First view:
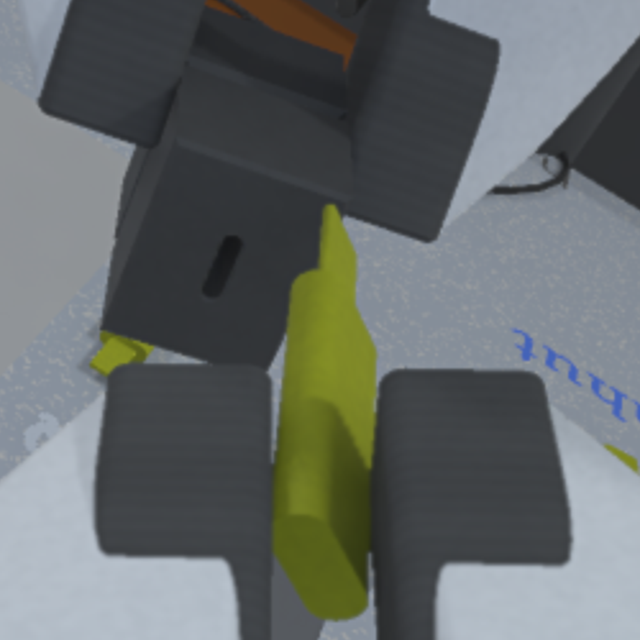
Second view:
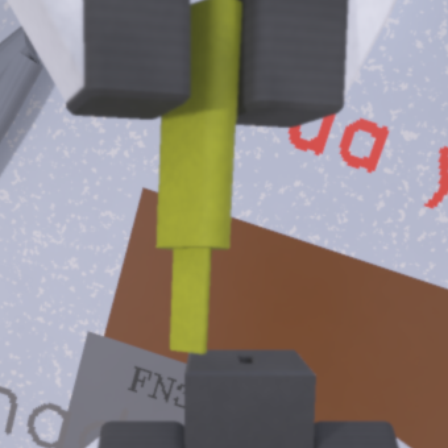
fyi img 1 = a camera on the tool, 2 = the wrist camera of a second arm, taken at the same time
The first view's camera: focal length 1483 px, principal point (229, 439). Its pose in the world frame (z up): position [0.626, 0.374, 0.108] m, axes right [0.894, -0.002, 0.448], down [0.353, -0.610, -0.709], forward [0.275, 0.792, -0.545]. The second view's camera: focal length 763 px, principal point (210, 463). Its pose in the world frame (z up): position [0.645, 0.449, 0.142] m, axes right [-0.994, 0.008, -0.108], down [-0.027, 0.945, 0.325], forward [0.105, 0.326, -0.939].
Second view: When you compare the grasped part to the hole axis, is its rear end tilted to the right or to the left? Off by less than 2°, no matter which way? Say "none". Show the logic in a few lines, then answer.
Tip at (187, 351)
30 mm back along its center line: (201, 27)
If it were straight, that would be at (185, 19)
The difference has a component of 15.6 px to the right
At about 10.89 px/mm, that's 15.6 / 10.89 = 1.4 mm
Its rear end leans asin(1.4 / 30) = 3° that way, so its tip points to the left
=> right
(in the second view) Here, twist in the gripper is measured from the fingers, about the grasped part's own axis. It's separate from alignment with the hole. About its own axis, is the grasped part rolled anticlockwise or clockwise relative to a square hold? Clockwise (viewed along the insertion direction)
anticlockwise
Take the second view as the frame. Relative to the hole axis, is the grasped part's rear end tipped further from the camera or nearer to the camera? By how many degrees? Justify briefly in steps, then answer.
Tip at (187, 351)
30 mm back along its center line: (201, 27)
If it were straight, that would be at (185, 19)
The difference has a component of 6.3 px further from the camera
At about 3.1 px/mm, that's 6.3 / 3.1 = 2.0 mm
Its rear end leans asin(2.0 / 30) = 4° that way, so its tip points nearer to the camera
=> further, 4°
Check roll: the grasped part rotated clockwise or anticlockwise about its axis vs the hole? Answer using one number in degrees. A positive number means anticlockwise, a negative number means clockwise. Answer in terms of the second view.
44
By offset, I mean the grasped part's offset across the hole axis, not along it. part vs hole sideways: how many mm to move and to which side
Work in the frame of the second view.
6.2 mm, right
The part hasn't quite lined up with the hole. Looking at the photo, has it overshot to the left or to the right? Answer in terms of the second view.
It has overshot to the left.
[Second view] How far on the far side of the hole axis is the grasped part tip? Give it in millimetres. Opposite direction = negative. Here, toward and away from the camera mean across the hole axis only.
-7.0
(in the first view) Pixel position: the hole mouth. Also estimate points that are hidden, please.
(222, 268)
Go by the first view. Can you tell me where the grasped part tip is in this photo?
(340, 232)
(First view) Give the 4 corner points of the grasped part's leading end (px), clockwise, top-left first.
(322, 205), (333, 201), (359, 258), (348, 261)
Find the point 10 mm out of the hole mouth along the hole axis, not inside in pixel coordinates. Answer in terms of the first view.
(217, 352)
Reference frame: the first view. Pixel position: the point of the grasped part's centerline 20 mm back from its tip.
(327, 427)
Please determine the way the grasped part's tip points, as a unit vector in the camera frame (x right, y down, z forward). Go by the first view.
[0.09, -0.68, 0.73]
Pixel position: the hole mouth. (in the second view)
(246, 359)
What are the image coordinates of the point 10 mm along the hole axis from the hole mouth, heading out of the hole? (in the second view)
(247, 266)
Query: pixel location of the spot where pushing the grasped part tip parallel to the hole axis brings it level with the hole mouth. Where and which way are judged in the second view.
(187, 369)
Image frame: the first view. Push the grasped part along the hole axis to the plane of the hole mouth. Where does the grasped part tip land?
(340, 218)
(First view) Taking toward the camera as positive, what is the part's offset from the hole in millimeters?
4.2 mm
